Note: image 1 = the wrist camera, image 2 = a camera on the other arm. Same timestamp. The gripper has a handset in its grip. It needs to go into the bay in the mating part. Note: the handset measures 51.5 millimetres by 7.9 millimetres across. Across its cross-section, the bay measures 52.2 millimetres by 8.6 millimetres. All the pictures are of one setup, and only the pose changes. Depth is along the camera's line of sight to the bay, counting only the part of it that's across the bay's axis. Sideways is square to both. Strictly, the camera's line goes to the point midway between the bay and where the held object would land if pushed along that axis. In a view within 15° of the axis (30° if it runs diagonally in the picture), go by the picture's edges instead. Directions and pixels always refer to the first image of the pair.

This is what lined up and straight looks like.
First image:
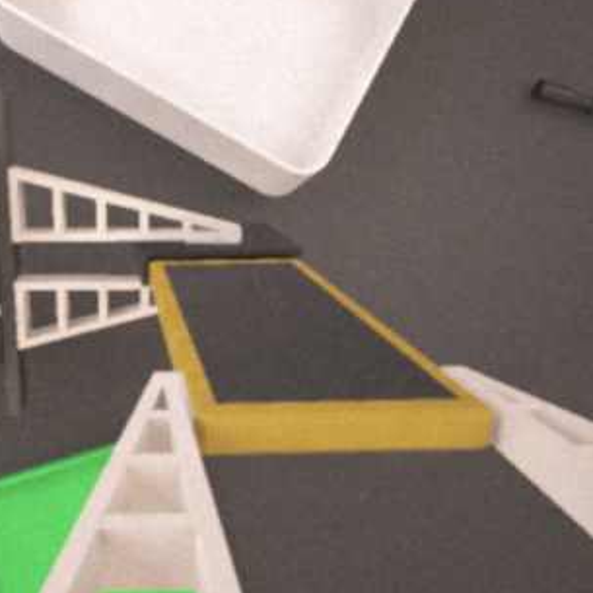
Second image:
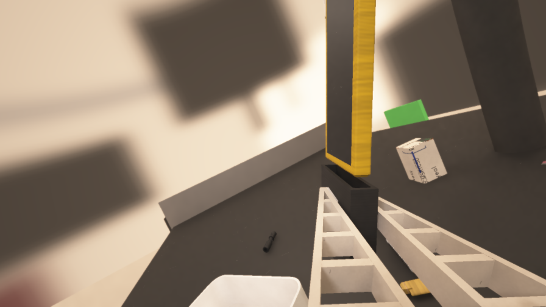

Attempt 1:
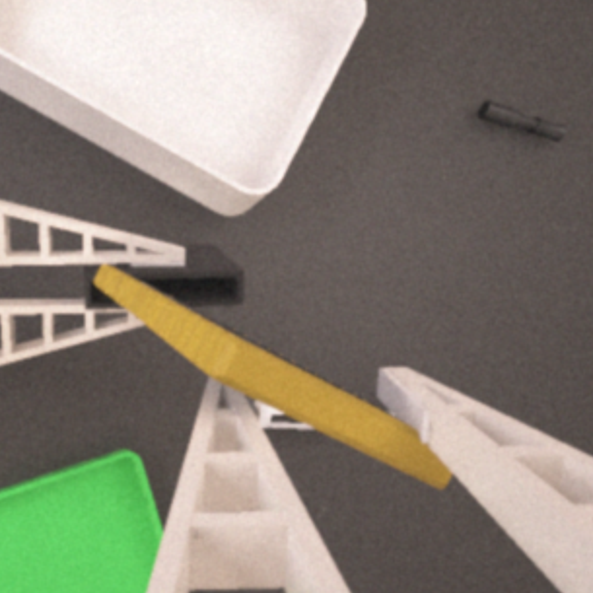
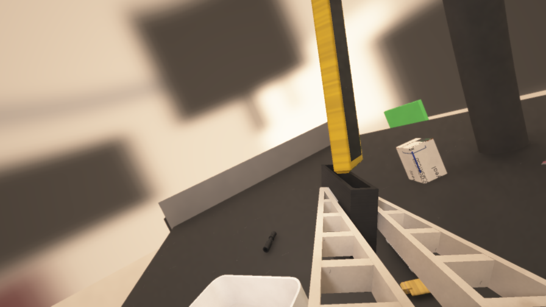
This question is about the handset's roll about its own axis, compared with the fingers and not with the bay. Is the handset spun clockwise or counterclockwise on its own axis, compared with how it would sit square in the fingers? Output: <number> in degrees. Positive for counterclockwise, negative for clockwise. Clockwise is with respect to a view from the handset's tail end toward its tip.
-29
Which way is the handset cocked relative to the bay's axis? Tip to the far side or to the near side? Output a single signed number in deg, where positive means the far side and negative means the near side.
1
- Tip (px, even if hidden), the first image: (162, 304)

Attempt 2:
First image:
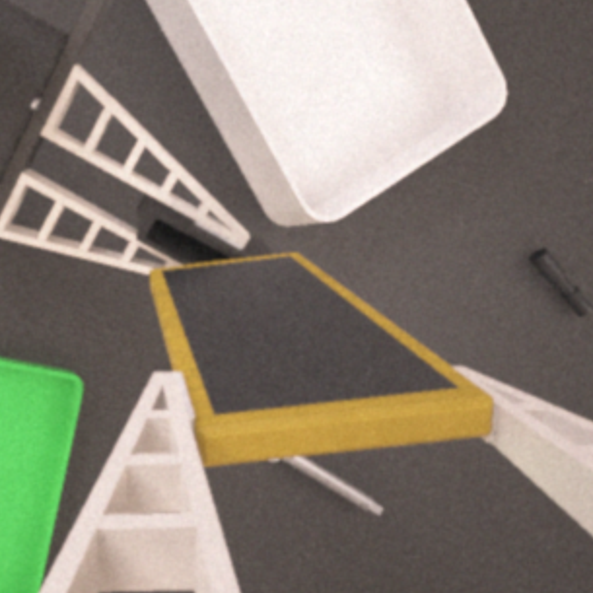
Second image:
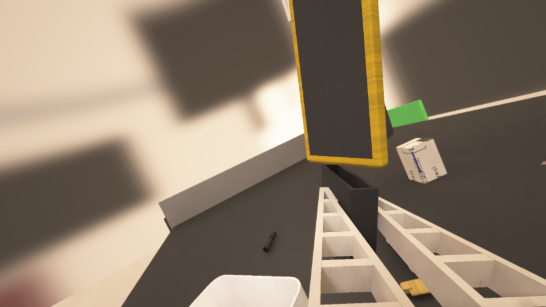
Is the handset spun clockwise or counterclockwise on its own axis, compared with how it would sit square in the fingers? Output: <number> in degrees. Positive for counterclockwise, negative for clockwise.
6
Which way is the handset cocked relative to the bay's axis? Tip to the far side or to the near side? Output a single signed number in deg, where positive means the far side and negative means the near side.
3
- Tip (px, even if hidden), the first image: (223, 270)
